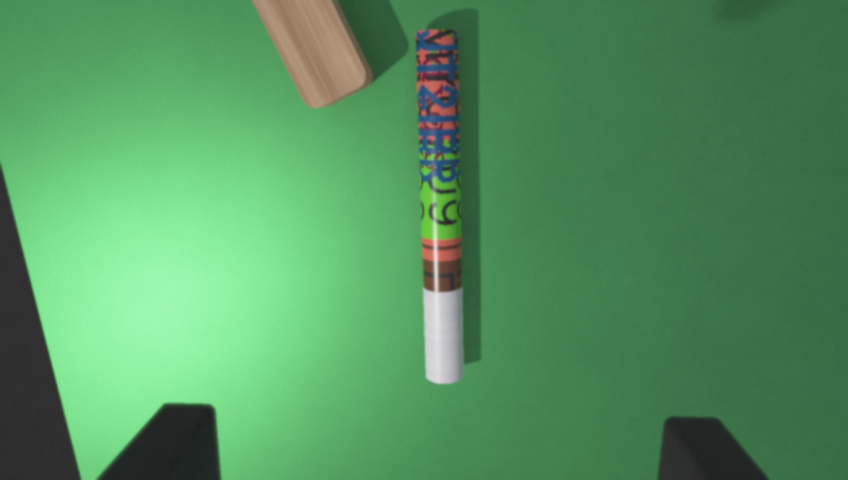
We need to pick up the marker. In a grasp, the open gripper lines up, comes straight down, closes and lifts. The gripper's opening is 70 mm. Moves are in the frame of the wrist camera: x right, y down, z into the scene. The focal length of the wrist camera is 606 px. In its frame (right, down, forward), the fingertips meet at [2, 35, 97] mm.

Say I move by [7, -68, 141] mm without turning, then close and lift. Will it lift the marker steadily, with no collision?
Yes

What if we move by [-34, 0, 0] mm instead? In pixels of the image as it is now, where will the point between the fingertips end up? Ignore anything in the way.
[226, 459]

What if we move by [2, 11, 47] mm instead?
[439, 433]

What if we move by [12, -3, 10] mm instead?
[502, 422]

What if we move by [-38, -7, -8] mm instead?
[176, 434]

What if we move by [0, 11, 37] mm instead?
[433, 447]

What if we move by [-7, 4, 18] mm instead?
[400, 448]
